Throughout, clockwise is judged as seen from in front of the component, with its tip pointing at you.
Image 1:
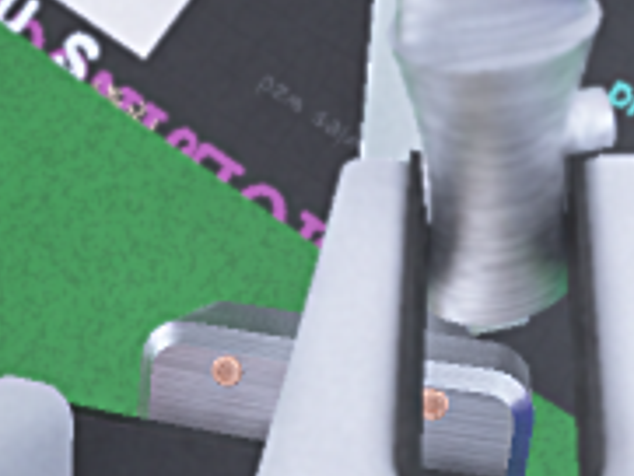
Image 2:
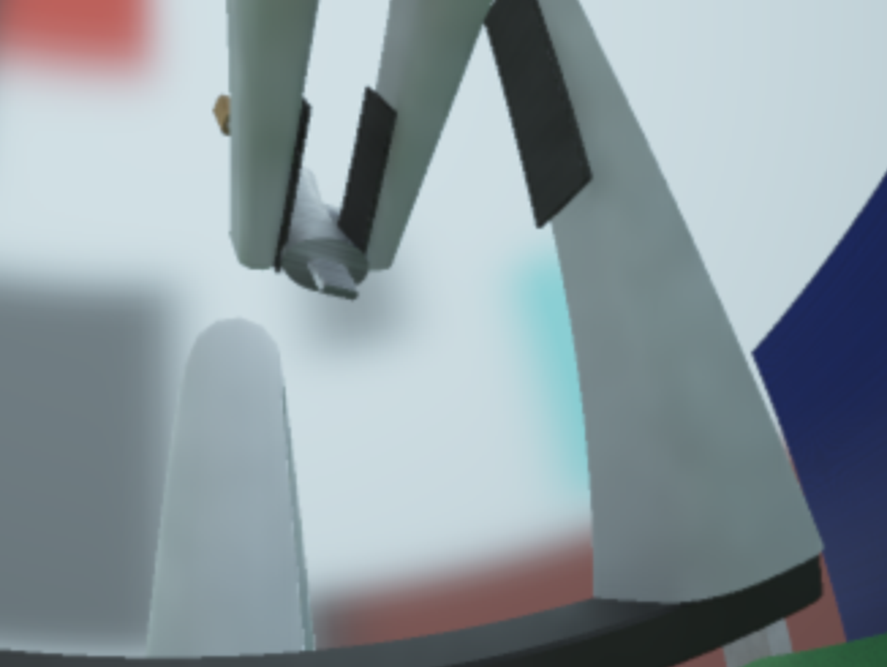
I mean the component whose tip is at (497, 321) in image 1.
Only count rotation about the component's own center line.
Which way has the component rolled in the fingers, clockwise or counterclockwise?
Clockwise
